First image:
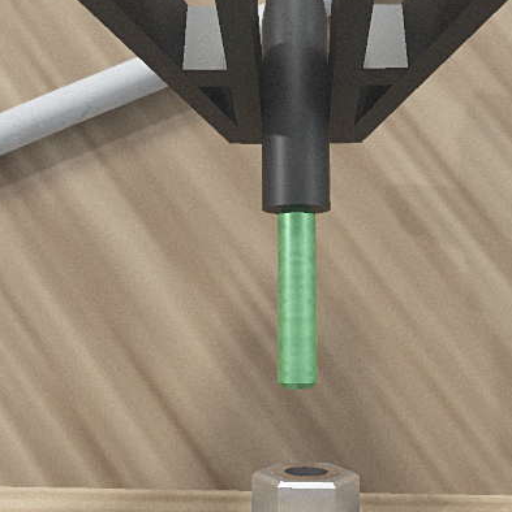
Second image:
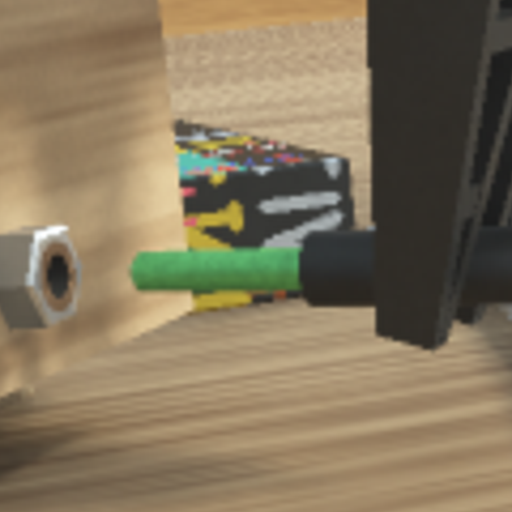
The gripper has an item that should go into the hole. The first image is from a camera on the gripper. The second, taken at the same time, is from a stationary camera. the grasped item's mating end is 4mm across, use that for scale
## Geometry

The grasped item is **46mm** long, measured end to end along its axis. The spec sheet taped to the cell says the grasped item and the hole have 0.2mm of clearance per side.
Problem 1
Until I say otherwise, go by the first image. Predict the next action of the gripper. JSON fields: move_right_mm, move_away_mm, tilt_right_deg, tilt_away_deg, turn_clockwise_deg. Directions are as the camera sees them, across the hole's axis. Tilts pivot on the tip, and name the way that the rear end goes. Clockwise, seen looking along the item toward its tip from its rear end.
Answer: {"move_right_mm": 0.9, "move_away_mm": 0.0, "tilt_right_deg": 1, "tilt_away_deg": -1, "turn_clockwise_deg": 0}
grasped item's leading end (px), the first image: (297, 387)
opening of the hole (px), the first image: (306, 471)
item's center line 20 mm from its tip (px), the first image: (296, 191)
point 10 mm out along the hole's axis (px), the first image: (307, 367)
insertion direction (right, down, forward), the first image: [-0.01, 0.99, -0.16]
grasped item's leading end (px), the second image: (136, 272)
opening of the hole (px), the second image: (58, 276)
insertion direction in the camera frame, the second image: [-0.95, 0.02, 0.32]
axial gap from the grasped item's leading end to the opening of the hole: 0.80 cm
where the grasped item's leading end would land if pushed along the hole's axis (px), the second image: (62, 274)
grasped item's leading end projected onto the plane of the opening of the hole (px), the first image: (296, 471)
